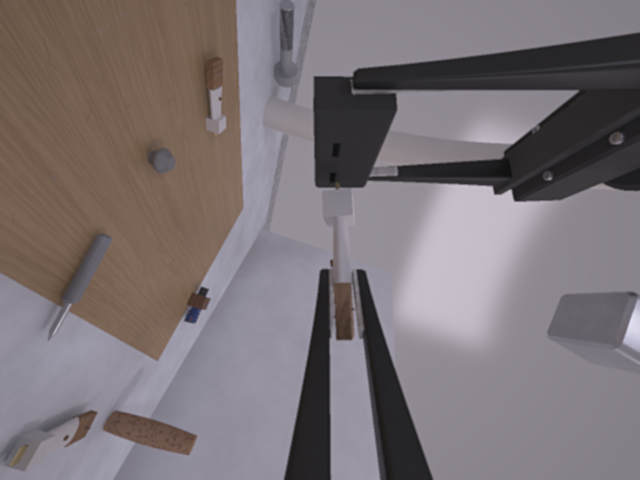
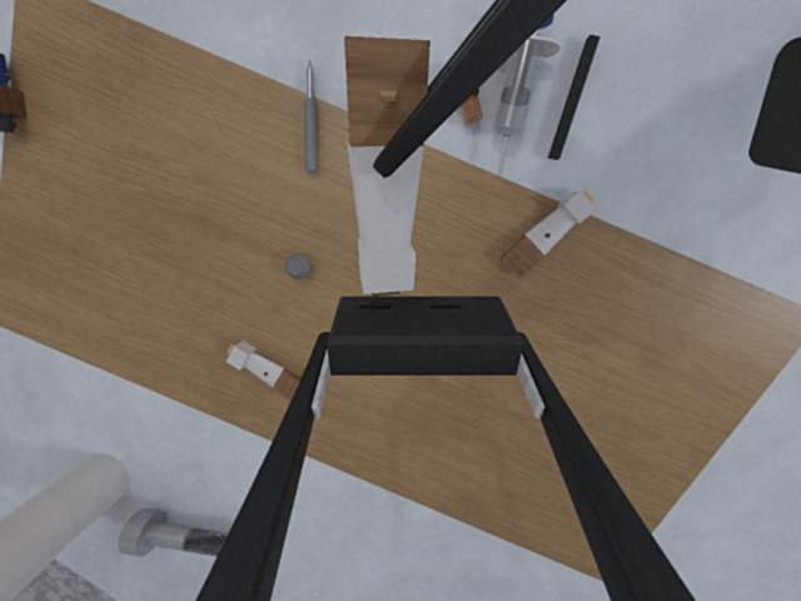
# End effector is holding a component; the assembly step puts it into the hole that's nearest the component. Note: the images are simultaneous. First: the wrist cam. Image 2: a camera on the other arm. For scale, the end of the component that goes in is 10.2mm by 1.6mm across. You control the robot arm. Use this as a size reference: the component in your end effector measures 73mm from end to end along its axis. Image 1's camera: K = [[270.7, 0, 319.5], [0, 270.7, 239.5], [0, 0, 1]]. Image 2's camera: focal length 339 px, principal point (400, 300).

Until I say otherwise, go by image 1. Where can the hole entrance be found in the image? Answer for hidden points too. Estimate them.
(332, 178)
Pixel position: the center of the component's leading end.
(337, 186)
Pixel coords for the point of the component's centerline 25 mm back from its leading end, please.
(340, 234)
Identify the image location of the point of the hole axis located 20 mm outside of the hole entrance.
(333, 214)
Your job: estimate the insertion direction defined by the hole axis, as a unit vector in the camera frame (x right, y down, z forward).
[0.00, -0.98, 0.22]
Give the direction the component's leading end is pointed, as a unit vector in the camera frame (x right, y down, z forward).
[-0.03, -0.97, 0.25]
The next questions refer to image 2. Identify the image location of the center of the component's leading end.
(385, 294)
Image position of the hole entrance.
(375, 306)
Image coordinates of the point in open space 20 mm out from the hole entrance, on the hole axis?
(372, 256)
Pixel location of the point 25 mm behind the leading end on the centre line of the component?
(386, 227)
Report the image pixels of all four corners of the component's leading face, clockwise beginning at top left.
(371, 294), (398, 292), (399, 294), (372, 296)
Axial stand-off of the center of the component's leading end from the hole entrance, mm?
6.6 mm
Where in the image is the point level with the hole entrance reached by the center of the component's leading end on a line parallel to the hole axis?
(386, 309)
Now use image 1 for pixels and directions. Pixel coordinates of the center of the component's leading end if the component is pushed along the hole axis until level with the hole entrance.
(337, 174)
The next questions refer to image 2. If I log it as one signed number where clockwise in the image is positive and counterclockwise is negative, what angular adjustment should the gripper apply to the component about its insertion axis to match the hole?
10.6°
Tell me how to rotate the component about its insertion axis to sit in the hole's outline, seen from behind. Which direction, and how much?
Clockwise, 10.6 degrees
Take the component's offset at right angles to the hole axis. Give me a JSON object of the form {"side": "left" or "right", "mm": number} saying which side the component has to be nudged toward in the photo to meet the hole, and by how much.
{"side": "left", "mm": 4.0}
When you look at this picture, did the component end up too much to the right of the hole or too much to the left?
right
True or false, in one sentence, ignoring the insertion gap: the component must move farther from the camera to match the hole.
True, it must move farther from the camera.
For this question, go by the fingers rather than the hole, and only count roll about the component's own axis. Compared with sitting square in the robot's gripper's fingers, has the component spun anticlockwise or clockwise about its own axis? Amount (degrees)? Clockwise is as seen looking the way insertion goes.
9.0° anticlockwise
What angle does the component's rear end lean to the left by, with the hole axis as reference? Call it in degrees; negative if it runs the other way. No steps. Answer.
-1.5
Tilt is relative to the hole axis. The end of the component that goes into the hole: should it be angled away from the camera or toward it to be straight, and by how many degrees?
Toward the camera, 1.8°
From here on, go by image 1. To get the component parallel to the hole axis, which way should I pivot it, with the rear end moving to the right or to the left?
left
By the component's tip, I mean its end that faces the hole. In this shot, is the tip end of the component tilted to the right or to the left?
It's tilted to the left.
